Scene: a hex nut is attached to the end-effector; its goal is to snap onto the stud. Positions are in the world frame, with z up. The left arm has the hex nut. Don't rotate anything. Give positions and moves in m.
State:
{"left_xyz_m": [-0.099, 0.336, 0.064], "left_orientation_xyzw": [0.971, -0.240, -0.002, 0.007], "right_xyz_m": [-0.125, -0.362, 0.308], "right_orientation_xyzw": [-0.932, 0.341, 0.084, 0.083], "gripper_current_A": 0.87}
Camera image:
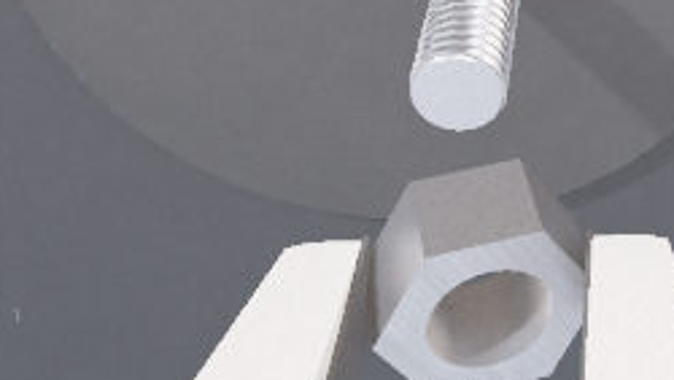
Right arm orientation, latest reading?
[-0.932, 0.341, 0.084, 0.083]

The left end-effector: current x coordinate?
-0.099

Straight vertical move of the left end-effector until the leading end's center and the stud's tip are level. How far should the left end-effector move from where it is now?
[0.000, 0.000, -0.022]
